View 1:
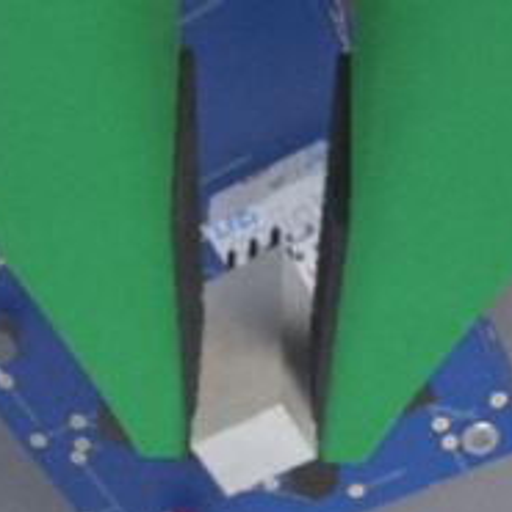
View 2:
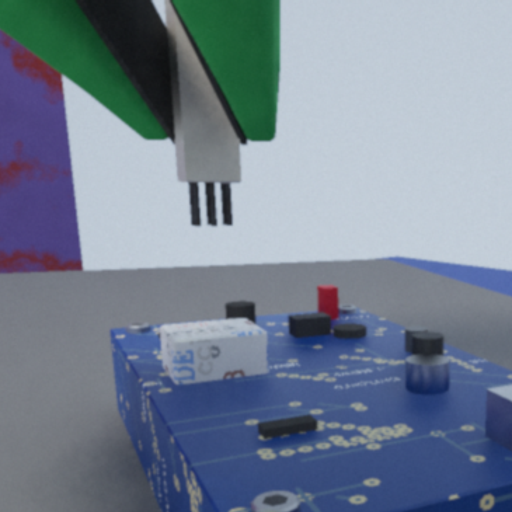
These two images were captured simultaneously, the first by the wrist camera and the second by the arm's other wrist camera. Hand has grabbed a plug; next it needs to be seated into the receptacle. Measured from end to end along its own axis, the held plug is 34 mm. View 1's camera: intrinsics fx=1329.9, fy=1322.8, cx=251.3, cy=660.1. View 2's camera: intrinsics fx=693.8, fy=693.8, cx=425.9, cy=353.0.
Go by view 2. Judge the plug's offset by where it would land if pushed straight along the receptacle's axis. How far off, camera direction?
10 mm too close to the camera.
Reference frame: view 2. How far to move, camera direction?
10 mm away from the camera.
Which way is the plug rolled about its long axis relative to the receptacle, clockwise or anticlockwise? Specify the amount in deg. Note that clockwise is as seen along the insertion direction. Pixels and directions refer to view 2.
Anticlockwise, 1.5°
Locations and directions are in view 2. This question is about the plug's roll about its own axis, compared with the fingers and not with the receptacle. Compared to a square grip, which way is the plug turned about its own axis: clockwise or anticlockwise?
Anticlockwise
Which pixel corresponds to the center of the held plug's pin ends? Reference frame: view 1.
(259, 252)
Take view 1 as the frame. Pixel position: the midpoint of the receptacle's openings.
(294, 248)
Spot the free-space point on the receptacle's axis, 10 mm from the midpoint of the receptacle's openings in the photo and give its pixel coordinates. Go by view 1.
(295, 292)
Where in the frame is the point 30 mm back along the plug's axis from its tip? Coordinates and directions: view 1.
(254, 424)
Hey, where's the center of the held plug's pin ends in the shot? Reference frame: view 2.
(212, 225)
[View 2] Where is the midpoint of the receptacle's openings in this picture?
(212, 328)
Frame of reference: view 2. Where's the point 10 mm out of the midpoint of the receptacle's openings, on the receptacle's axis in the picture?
(209, 273)
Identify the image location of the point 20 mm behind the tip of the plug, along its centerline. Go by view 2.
(204, 95)
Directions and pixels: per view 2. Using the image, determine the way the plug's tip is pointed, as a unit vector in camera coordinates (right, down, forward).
[-0.01, 0.97, 0.25]
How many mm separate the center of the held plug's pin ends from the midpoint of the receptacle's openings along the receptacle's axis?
19 mm
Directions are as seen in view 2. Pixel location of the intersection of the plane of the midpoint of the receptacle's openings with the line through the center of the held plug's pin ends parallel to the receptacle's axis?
(219, 340)
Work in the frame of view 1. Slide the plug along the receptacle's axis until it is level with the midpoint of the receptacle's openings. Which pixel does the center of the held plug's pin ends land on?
(262, 168)
